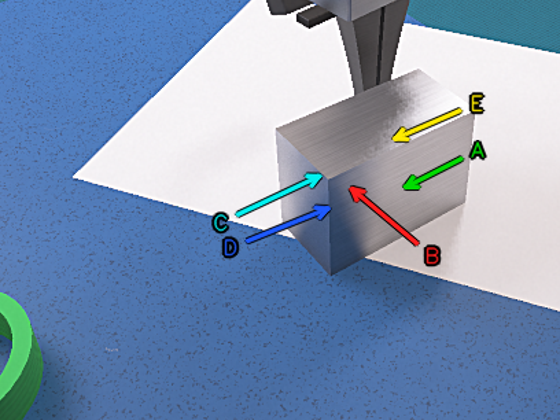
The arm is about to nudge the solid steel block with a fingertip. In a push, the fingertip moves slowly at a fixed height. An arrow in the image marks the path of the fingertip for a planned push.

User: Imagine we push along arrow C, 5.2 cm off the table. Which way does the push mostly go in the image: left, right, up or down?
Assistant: right

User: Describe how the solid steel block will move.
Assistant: It slides along with almost no turn.
